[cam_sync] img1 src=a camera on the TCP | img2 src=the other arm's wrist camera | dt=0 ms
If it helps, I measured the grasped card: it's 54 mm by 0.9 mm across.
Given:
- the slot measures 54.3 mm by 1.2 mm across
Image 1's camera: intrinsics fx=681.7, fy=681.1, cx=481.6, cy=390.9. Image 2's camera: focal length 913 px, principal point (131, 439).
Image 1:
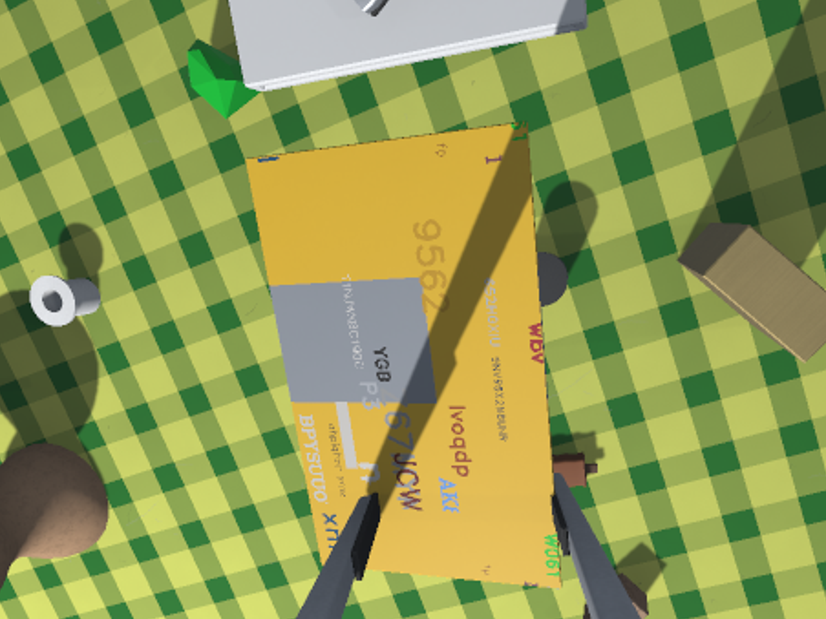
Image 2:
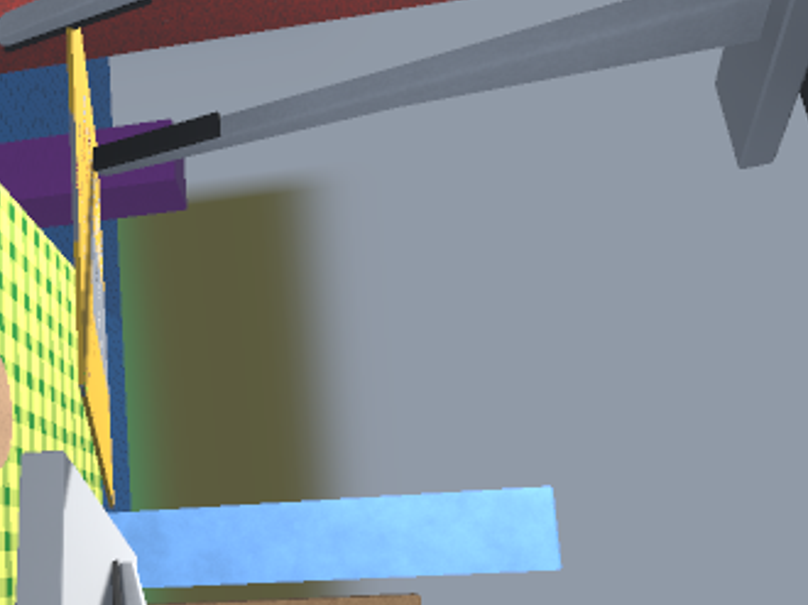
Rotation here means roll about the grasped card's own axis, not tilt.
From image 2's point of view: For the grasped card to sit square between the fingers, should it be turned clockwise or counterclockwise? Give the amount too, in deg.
counterclockwise, 20 degrees
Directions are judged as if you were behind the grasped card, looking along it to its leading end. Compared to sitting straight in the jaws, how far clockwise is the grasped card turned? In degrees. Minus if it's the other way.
-20
